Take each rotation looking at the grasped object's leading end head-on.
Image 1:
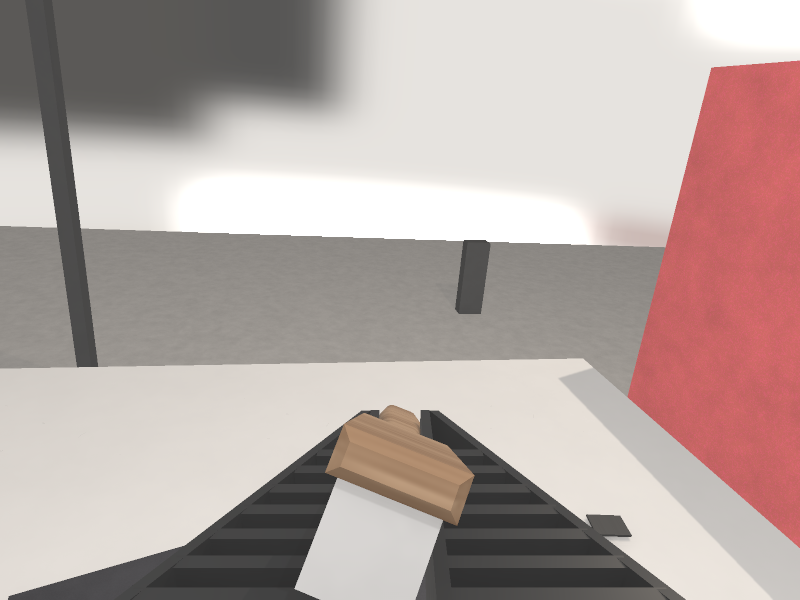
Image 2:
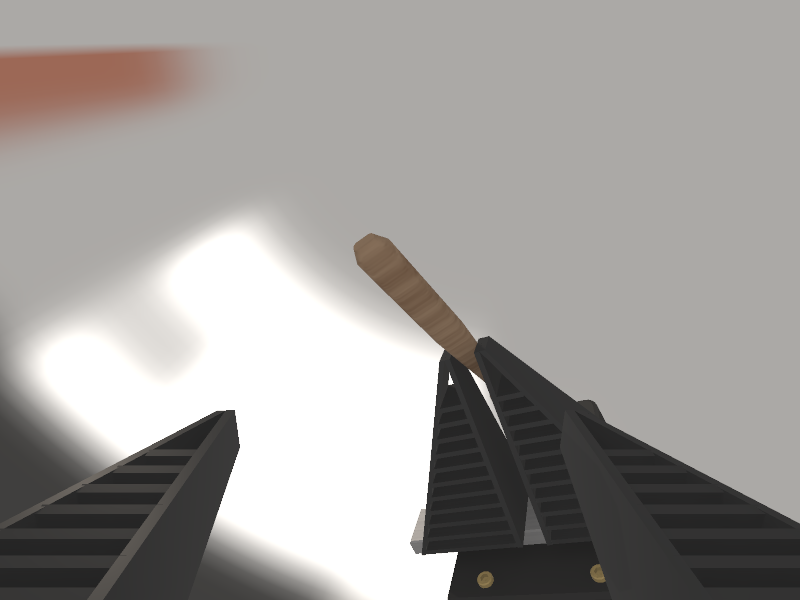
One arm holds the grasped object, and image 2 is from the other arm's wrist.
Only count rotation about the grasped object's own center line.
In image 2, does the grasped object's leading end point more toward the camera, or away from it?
toward
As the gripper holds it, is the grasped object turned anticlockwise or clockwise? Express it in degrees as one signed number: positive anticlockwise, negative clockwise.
21
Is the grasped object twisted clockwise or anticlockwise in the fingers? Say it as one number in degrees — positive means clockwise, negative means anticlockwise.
-21
